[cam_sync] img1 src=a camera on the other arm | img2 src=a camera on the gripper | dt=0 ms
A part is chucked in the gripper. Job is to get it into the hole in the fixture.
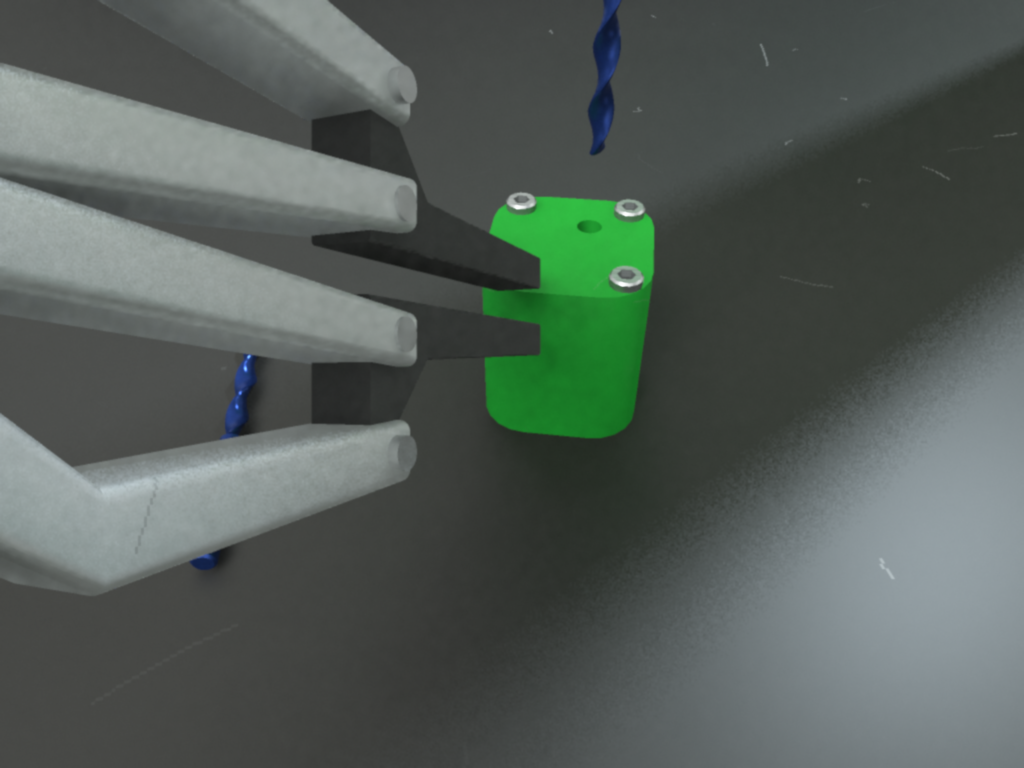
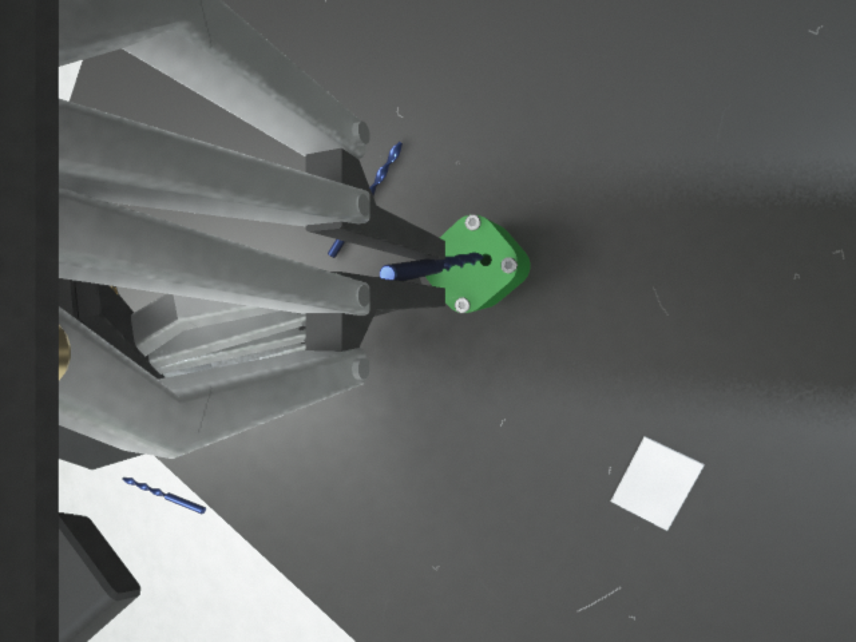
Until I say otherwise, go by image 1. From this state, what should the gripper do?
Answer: Tilt the part's tail end 7 deg away from the viewer, pivoting on its leading end. Shift the part 0.6 mm toward the viewer. Then push it straight in.
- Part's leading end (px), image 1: [597, 149]
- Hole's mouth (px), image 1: [589, 226]
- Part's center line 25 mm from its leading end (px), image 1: [608, 27]
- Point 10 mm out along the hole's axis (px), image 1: [592, 185]
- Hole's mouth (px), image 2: [485, 260]
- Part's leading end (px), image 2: [477, 258]
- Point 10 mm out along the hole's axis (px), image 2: [480, 259]
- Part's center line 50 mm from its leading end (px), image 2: [424, 267]
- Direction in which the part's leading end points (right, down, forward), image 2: [0.41, -0.17, 0.89]
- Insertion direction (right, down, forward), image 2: [0.34, -0.08, 0.94]
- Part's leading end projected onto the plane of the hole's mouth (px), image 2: [487, 259]
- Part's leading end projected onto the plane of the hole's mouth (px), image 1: [591, 225]
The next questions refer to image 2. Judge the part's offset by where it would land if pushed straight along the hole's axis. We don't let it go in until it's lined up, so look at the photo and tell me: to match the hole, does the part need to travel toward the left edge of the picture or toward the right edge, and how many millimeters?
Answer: Toward the left edge, 0.8 mm
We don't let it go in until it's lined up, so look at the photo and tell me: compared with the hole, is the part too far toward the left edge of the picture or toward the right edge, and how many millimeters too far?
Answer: Toward the right edge, 0.8 mm
